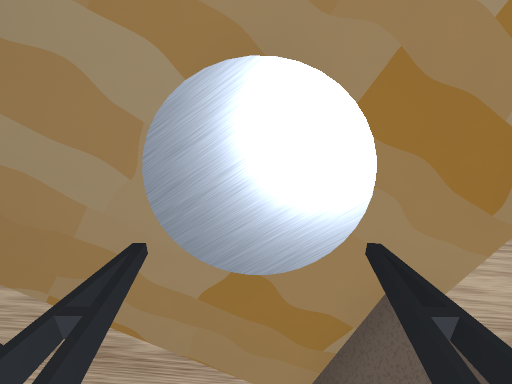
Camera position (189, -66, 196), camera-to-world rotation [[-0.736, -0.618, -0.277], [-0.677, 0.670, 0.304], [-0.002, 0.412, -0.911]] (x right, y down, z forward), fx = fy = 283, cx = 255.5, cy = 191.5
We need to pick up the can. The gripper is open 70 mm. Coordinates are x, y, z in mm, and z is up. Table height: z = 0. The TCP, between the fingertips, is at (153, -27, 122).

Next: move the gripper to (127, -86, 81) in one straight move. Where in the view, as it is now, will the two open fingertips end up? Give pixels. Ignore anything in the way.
(315, 137) and (485, 137)

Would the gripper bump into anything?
Yes

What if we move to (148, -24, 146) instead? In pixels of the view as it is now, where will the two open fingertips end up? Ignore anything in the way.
(123, 324) and (404, 324)

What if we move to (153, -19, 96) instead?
(158, 223) and (329, 223)

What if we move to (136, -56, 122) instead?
(247, 220) and (477, 220)

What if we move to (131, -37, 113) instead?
(223, 251) and (419, 251)
